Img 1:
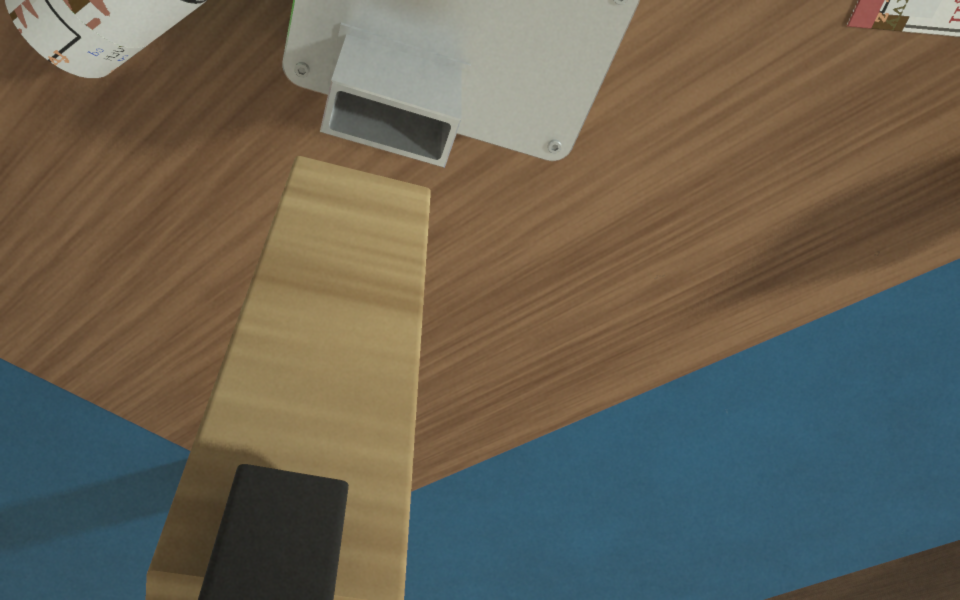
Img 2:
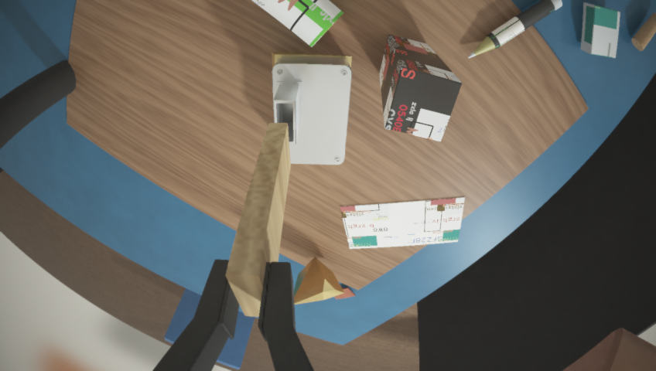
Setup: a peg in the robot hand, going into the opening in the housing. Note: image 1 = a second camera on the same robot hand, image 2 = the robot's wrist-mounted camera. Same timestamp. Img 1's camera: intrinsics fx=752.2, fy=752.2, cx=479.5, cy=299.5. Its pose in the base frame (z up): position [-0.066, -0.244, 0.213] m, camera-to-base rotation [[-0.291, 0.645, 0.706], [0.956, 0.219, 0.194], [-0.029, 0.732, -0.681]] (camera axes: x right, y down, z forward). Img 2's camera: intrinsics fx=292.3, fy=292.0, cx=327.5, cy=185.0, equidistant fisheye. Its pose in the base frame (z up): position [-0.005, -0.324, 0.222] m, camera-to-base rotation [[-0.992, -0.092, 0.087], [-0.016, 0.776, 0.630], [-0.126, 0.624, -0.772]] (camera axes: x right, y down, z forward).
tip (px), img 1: [359, 192]
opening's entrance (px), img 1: [390, 126]
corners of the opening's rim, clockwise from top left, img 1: [336, 89], [452, 124], [439, 161], [327, 128]
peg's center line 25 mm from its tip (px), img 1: [344, 266]
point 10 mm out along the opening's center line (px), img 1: [386, 146]
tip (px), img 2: [280, 145]
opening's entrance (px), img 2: [285, 123]
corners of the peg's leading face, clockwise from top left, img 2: [268, 123], [287, 122], [290, 166], [273, 166]
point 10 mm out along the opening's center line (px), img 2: [283, 130]
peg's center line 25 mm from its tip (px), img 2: [273, 173]
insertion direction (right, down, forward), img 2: [-0.02, -0.63, 0.77]
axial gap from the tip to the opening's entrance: 34.2 mm
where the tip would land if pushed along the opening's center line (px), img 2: [286, 117]
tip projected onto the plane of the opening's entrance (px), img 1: [375, 117]

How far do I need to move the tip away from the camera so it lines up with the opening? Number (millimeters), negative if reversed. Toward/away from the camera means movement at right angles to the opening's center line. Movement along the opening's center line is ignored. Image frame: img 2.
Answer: 4.1

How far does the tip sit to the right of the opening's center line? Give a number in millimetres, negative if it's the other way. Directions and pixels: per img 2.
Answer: 0.1

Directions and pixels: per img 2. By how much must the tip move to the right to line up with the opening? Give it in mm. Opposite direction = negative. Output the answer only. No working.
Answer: -0.1

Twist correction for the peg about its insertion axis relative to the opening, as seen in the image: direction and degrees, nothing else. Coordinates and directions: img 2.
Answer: clockwise 2°

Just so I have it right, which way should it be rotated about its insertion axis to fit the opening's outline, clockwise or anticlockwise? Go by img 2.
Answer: Clockwise

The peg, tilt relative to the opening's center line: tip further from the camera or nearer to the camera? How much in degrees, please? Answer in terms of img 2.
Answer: 0 degrees

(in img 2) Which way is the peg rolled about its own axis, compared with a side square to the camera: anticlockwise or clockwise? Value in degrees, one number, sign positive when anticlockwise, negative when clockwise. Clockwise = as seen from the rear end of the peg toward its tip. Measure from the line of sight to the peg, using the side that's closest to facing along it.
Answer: 15

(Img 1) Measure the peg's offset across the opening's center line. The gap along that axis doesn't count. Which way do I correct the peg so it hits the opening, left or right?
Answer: right
